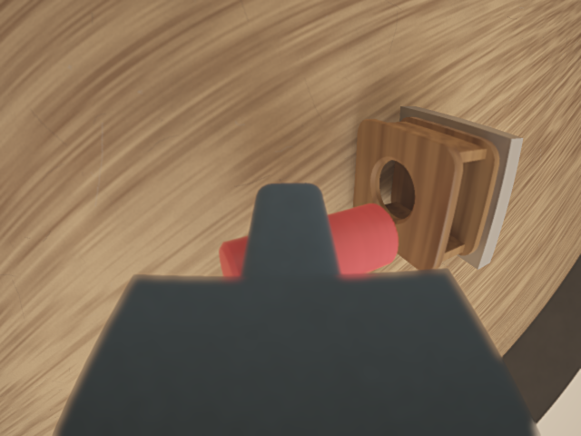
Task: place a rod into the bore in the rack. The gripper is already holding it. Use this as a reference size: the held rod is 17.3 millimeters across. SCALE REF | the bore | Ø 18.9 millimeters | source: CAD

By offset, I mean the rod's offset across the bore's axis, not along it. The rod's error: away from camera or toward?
Toward the camera.

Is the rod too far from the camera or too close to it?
Too close to the camera, by 5.4 mm.

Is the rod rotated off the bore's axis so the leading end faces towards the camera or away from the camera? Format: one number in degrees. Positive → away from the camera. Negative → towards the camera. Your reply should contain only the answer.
0

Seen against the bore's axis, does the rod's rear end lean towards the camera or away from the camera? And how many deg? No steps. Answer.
0°
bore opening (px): (391, 190)
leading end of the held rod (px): (379, 233)
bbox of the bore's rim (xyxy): [372, 160, 412, 220]
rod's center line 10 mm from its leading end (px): (349, 243)
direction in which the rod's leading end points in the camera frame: [0.90, -0.23, 0.36]
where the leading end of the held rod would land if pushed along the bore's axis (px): (411, 223)
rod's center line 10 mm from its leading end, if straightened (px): (349, 242)
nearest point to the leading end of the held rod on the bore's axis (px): (359, 197)
